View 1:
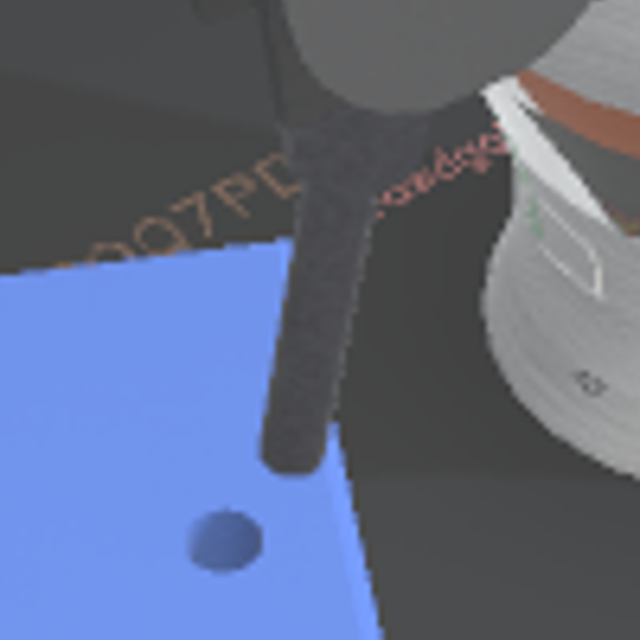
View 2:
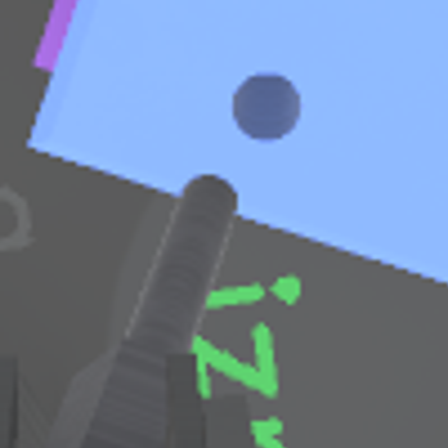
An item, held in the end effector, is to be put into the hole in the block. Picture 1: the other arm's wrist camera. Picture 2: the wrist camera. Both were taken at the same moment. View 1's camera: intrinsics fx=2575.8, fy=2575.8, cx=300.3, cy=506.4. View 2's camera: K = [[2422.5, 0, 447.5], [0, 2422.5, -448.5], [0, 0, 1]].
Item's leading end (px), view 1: (291, 451)
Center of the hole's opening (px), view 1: (223, 541)
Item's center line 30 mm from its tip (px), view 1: (345, 158)
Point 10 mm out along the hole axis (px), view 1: (218, 455)
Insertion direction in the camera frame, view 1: [0.02, 0.63, 0.78]
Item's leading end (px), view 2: (208, 202)
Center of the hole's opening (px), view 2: (266, 107)
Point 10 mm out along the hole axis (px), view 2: (263, 144)
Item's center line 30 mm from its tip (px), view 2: (140, 393)
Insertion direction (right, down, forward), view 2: [-0.05, -0.08, 1.00]
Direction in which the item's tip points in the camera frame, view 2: [0.06, -0.17, 0.98]
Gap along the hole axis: 0.0128 m
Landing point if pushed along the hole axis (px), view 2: (216, 150)
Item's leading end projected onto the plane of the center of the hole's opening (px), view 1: (295, 561)
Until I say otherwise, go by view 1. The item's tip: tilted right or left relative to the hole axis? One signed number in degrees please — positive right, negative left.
-7
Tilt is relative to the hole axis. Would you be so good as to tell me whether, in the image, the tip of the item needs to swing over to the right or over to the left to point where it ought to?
It needs to swing 7° over to the right.
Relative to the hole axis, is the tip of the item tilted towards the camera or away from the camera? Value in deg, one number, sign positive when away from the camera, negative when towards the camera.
3
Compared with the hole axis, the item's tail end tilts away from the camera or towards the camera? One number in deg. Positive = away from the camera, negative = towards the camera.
-3
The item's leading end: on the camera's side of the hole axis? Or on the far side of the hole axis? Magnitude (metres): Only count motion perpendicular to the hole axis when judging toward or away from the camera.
Camera's side, 0.0023 m
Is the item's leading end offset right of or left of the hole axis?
Right
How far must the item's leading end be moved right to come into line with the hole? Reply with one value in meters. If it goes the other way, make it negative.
-0.0053
